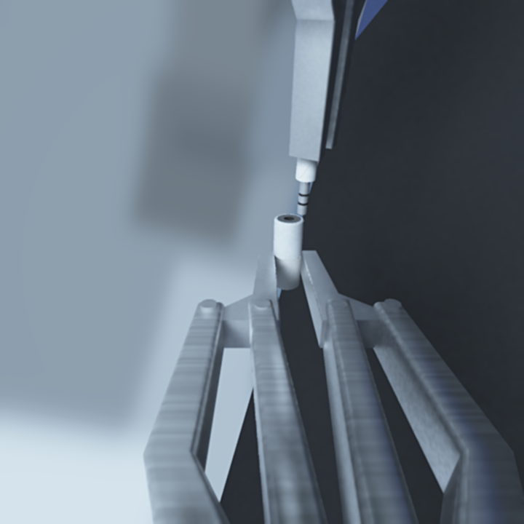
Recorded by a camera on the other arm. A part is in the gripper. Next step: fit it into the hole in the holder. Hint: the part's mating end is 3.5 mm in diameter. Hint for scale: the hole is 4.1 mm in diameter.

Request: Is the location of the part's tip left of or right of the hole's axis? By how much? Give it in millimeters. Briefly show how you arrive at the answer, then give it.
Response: Tip at x=301, y=213, hole at x=289, y=218
Gap along the axis ≈ 3.7 mm
Pushed straight in, it lands at x=301, y=223
Its miss has a component of 12.2 px right
Scale that way ≈ 2.62 px/mm
Offset = 12.2 / 2.62 = 4.7 mm
So: right, 4.7 mm
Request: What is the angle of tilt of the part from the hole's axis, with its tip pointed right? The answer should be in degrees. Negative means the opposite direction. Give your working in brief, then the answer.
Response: Tip at x=301, y=213
10 mm back along its center line: x=304, y=188
If it were straight, that would be at x=303, y=187
The difference has a component of 1.0 px right
At about 2.84 px/mm, that's 1.0 / 2.84 = 0.4 mm
Its back end leans asin(0.4 / 10) = 2° that way, so its tip points left
So: -2
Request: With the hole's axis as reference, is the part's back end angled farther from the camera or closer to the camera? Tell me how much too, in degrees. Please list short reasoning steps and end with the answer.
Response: Tip at x=301, y=213
10 mm back along its center line: x=304, y=188
If it were straight, that would be at x=303, y=187
The difference has a component of 1.3 px closer to the camera
At about 0.75 px/mm, that's 1.3 / 0.75 = 1.7 mm
Its back end leans asin(1.7 / 10) = 10° that way, so its tip points farther from the camera
So: closer, 10 deg
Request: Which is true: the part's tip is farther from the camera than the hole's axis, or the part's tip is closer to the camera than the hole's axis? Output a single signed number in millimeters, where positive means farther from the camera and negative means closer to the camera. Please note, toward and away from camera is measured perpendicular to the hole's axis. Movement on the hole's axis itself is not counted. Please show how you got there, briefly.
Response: Tip at x=301, y=213, hole at x=289, y=218
Gap along the axis ≈ 3.7 mm
Pushed straight in, it lands at x=301, y=223
Its miss has a component of 3.9 px closer to the camera
Scale that way ≈ 0.93 px/mm
Offset = 3.9 / 0.93 = 4.2 mm
So: -4.2
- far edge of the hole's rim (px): x=289, y=216
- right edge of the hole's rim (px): x=294, y=218
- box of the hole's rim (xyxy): [283, 216, 294, 220]
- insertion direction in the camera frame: [0.00, 0.88, 0.47]
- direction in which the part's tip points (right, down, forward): [-0.02, 0.79, 0.62]
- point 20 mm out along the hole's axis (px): x=291, y=166
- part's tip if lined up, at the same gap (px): x=289, y=209
